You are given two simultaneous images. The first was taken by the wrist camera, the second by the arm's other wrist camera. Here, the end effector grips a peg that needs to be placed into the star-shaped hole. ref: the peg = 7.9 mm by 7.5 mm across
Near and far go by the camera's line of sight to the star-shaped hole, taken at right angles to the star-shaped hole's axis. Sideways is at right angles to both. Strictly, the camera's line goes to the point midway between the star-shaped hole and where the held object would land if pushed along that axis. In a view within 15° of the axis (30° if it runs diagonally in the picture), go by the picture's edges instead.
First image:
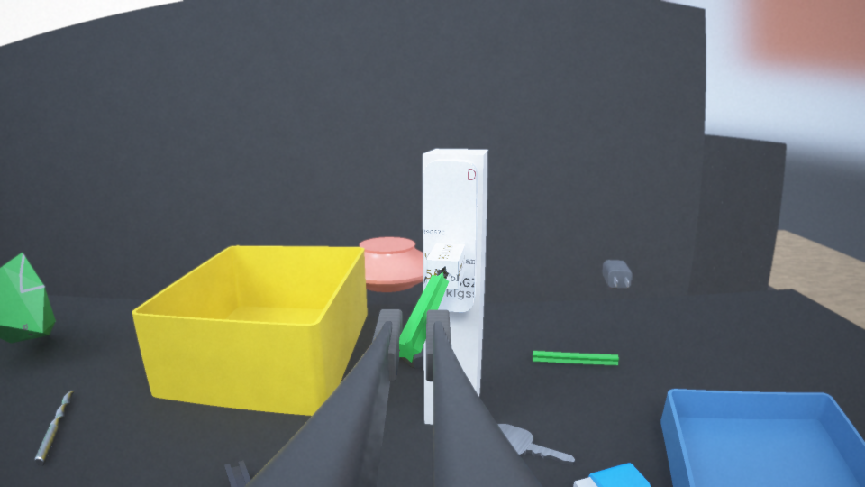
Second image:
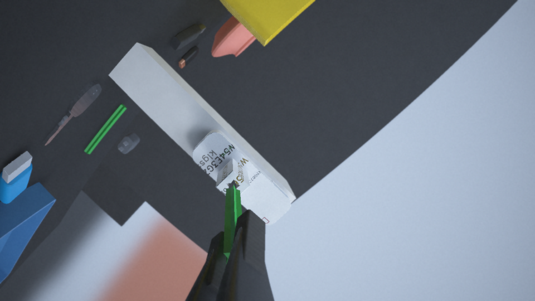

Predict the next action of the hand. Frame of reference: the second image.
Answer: It's lined up and straight, so guide it straight in.

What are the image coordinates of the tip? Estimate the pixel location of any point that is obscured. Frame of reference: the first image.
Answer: (439, 280)

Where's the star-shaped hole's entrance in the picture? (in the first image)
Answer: (442, 274)

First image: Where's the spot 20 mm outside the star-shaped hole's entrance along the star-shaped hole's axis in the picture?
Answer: (435, 289)

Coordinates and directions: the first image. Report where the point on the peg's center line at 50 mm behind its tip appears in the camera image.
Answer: (417, 329)

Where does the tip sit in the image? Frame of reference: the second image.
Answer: (232, 191)

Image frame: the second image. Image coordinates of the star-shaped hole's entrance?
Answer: (232, 186)

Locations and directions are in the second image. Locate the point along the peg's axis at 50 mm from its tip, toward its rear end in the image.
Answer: (233, 235)

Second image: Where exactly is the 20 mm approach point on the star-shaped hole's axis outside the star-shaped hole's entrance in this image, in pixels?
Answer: (233, 199)

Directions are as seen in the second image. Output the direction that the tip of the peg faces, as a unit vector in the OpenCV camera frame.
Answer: [-0.11, -0.23, 0.97]

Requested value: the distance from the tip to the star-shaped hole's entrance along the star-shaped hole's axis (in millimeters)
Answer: 8.3 mm

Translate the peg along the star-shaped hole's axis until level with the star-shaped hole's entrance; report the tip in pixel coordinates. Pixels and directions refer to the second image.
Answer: (232, 186)

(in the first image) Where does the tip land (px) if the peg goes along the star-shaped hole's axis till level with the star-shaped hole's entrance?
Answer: (442, 274)

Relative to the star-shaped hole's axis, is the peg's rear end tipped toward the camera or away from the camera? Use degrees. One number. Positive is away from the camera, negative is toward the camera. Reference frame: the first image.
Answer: 0

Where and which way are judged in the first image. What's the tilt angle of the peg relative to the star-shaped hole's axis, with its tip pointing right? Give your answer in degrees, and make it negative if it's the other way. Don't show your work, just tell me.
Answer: 0

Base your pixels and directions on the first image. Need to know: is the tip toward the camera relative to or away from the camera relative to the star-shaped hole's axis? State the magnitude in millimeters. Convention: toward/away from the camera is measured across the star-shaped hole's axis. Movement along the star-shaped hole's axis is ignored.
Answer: away, 0.1 mm
